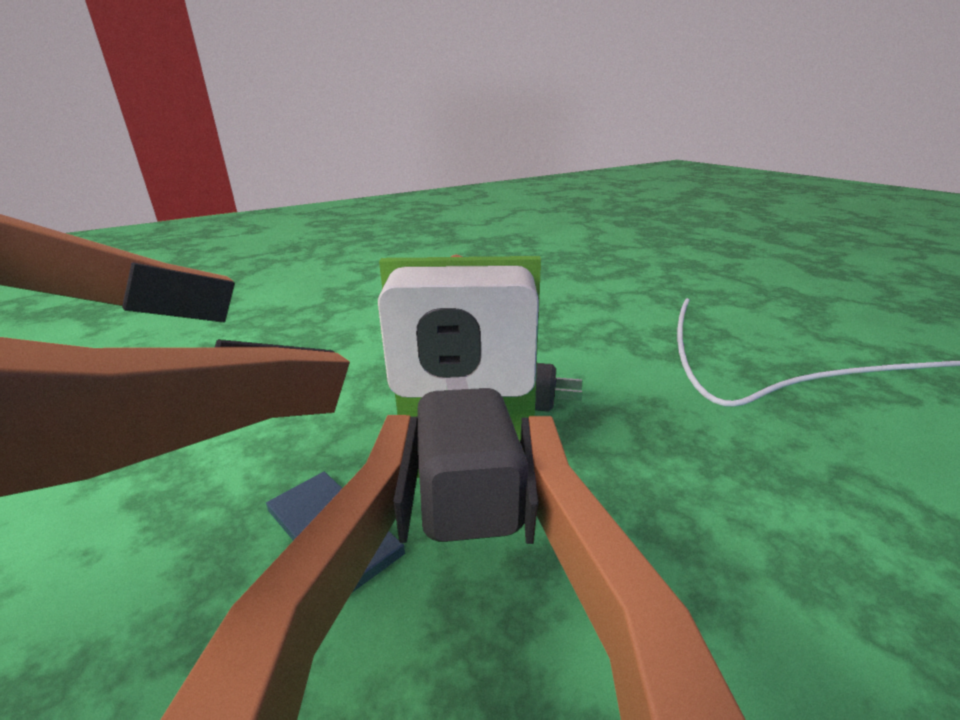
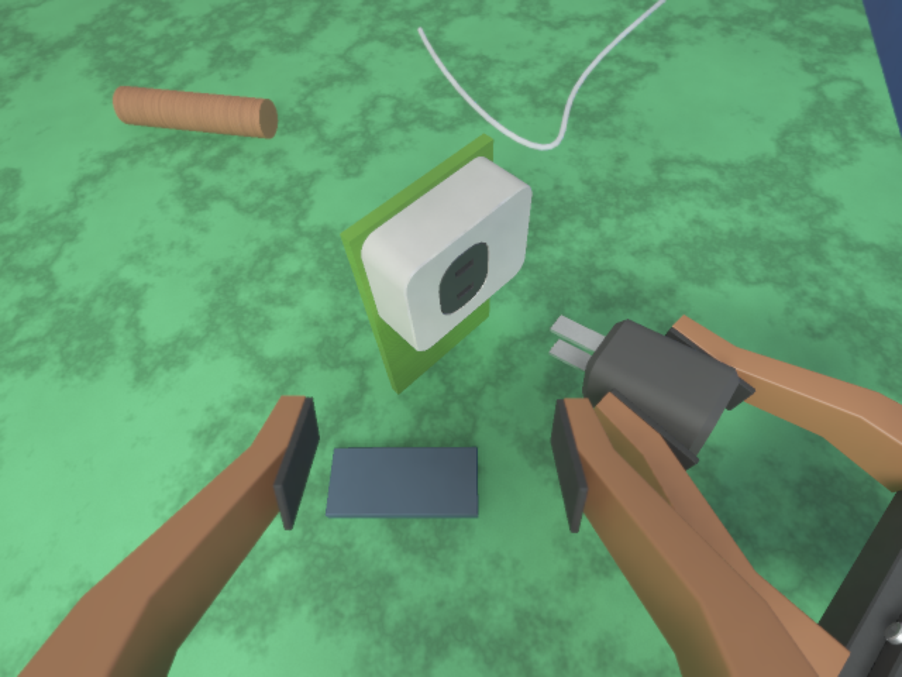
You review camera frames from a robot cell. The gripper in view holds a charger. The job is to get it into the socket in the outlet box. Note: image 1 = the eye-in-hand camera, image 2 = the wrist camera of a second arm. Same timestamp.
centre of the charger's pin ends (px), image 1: (456, 397)
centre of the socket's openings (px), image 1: (449, 344)
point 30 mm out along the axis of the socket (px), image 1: (442, 386)
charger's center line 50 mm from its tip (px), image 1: (474, 497)
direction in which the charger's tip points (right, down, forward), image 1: [-0.14, -0.37, 0.92]
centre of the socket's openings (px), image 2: (465, 280)
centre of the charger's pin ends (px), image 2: (554, 334)
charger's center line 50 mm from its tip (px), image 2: (708, 413)
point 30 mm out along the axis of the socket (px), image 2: (530, 331)
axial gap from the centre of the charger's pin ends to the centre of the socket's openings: 36.2 mm
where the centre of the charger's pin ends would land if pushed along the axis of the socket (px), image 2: (474, 273)
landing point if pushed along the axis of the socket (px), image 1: (461, 345)
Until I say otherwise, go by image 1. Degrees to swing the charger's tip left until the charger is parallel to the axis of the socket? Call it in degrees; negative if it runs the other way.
-7
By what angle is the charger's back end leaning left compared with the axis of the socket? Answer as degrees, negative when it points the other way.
-7
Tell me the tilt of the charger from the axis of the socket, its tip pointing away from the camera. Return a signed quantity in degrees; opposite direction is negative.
8
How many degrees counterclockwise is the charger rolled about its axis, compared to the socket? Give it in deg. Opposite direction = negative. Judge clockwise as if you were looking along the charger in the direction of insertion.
-1
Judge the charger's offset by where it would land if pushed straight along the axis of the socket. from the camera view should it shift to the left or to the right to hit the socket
to the left
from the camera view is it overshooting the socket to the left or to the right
to the right
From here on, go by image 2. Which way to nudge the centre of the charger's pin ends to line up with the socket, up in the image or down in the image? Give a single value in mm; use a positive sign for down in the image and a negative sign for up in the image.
4.0
